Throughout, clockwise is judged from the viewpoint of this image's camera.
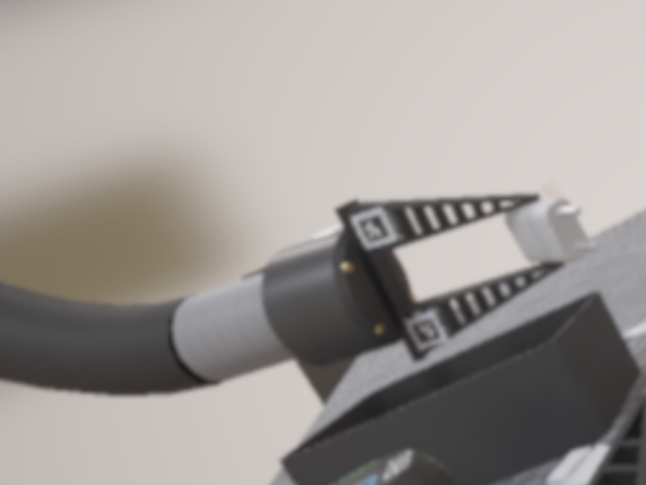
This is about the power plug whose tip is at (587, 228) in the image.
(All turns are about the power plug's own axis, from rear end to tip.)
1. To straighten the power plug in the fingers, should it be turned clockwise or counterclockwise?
Clockwise
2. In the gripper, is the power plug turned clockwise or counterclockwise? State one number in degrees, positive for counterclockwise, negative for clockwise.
6
